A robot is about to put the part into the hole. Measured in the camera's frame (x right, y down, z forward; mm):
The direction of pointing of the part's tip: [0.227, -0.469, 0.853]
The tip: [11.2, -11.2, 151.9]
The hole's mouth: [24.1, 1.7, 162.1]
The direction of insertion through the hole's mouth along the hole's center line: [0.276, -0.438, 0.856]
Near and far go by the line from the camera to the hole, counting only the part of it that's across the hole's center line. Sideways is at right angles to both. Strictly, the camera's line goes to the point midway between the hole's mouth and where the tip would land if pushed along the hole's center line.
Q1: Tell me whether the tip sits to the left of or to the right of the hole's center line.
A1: Left
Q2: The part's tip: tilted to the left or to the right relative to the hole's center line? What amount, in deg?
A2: 3° left
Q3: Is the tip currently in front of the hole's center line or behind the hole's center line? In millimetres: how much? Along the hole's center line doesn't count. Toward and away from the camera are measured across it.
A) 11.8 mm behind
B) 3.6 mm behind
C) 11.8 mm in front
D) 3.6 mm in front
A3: C
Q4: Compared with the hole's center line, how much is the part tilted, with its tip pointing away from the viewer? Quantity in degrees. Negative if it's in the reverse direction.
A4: -1
